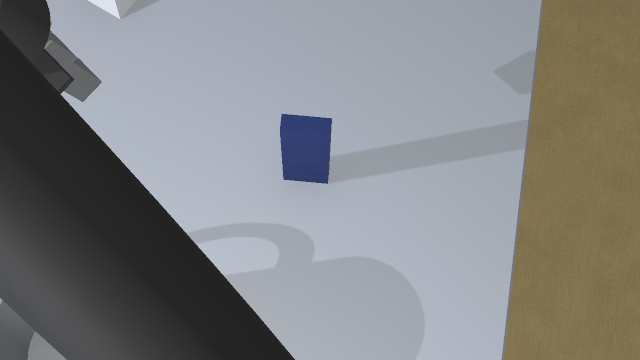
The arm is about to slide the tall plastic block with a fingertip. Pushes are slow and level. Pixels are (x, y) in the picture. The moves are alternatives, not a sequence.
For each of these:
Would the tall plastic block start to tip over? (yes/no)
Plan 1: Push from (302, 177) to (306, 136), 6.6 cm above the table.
yes
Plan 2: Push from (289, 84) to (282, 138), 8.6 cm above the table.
yes
